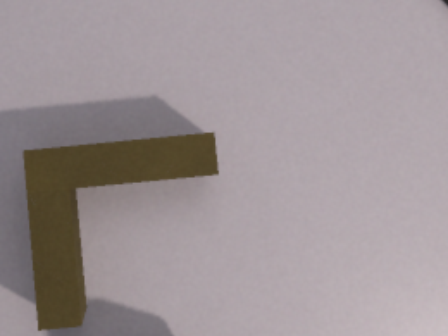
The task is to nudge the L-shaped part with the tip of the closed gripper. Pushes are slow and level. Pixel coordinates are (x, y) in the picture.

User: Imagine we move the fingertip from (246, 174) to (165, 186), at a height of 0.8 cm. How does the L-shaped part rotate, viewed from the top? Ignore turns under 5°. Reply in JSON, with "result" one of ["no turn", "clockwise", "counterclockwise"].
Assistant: {"result": "no turn"}
